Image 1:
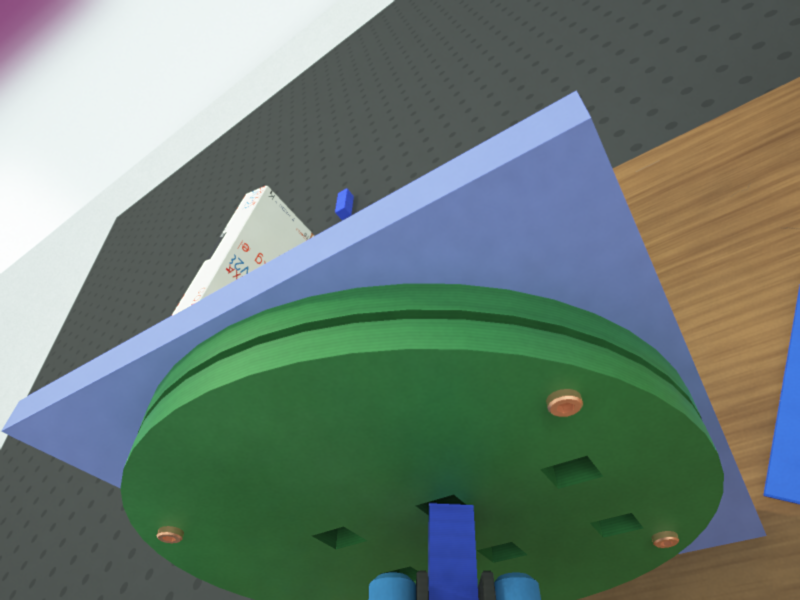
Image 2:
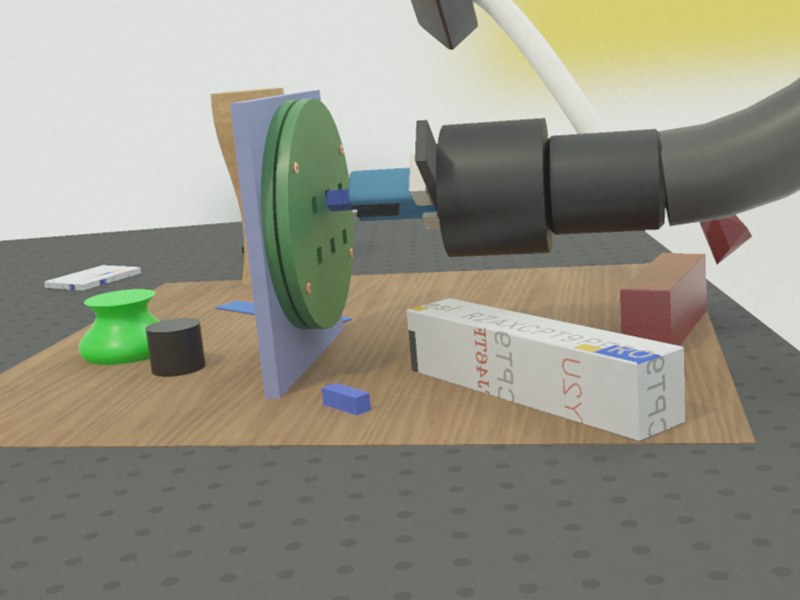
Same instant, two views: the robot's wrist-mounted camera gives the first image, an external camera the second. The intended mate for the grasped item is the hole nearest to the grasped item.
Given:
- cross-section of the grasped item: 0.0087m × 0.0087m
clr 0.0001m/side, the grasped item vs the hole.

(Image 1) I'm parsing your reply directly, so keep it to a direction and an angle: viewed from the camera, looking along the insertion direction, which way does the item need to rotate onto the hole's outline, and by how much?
counterclockwise 33°

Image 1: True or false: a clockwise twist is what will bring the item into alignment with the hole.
False

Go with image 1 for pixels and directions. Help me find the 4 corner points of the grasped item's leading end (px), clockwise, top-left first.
(429, 503), (473, 505), (469, 524), (428, 522)

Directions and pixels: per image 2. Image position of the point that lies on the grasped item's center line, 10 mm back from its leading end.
(346, 200)

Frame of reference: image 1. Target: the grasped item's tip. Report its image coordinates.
(450, 514)

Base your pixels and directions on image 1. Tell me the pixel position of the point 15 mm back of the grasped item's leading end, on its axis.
(451, 592)

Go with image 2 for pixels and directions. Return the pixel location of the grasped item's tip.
(328, 201)

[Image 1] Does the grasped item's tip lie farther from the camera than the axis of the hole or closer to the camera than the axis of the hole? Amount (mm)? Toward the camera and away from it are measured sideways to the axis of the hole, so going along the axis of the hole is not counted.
Farther, 2 mm

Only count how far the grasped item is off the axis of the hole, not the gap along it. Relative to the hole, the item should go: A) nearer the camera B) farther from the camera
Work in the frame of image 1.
A

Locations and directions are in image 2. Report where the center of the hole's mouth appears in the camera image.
(328, 197)

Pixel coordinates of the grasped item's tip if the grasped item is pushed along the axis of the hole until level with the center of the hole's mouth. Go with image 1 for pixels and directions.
(450, 512)

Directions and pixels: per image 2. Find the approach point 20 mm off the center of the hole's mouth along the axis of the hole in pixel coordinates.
(363, 195)

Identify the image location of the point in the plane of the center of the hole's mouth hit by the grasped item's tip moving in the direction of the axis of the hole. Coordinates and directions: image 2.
(328, 201)

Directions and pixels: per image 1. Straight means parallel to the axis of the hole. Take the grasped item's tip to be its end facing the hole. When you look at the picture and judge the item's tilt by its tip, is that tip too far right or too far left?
The tip is too far right.

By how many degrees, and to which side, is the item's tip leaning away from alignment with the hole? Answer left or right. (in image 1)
3 degrees, right

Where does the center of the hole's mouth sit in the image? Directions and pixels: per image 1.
(445, 508)

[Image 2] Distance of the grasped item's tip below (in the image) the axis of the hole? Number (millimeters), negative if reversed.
+2

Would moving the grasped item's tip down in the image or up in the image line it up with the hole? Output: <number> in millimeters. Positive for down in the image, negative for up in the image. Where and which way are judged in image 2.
-2

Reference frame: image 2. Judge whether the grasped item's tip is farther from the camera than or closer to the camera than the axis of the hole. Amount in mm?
0 mm

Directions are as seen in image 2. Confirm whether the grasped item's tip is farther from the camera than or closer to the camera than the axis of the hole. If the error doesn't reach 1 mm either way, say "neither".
neither

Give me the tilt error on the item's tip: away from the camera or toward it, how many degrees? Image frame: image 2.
Away from the camera, 2°

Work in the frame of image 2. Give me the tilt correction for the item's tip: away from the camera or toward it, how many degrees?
Toward the camera, 2°
